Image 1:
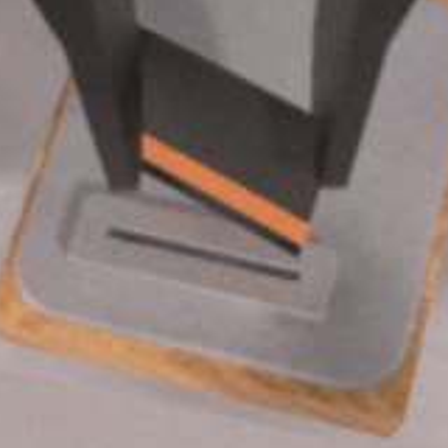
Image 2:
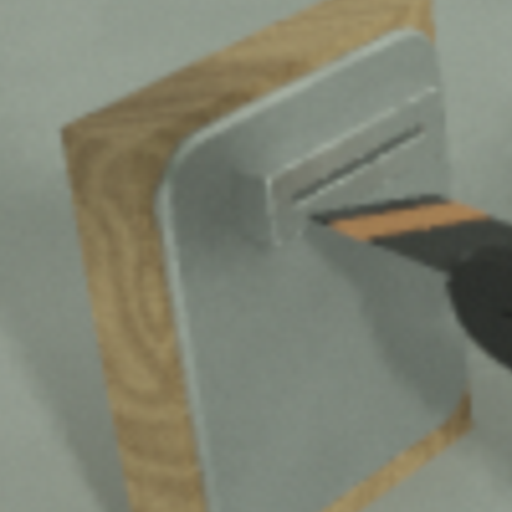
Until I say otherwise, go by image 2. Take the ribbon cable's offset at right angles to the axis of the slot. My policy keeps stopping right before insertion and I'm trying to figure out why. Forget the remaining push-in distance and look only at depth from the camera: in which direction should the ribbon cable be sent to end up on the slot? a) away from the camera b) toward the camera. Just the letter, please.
b
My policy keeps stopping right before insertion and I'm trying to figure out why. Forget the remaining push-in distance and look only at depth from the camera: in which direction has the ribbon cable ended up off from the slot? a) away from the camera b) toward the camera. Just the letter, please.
a
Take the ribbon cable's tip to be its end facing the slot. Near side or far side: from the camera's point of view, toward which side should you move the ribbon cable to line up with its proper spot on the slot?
Near side
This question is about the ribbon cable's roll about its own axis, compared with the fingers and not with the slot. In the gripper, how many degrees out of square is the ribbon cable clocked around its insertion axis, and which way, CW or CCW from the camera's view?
31° CW
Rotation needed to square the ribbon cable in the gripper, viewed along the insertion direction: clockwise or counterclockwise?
Counterclockwise
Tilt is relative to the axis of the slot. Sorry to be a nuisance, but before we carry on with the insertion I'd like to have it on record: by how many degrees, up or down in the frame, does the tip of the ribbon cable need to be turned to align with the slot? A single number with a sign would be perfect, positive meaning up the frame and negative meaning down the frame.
-6°
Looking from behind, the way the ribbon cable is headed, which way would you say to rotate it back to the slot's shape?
Counterclockwise.
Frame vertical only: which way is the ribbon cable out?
Toward the bottom
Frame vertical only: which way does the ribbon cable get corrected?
Toward the top
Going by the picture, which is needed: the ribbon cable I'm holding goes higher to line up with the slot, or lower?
higher
